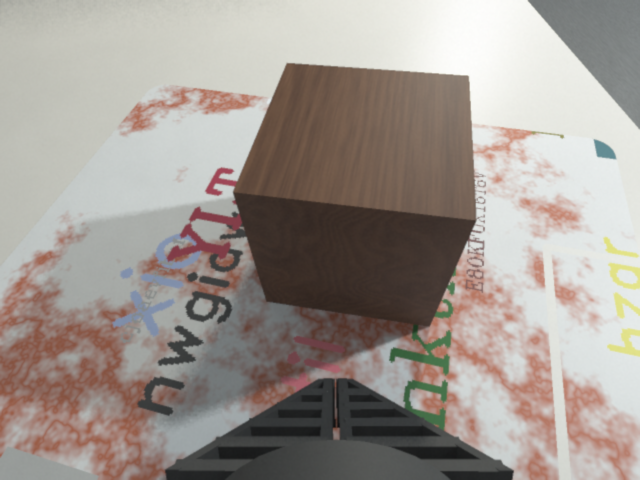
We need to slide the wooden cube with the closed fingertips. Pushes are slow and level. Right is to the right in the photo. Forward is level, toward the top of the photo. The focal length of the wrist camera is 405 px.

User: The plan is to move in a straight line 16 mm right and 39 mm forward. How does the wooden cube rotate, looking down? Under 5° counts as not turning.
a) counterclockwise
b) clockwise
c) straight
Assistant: a

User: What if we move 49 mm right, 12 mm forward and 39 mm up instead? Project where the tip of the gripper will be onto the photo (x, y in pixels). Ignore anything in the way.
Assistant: [524, 288]
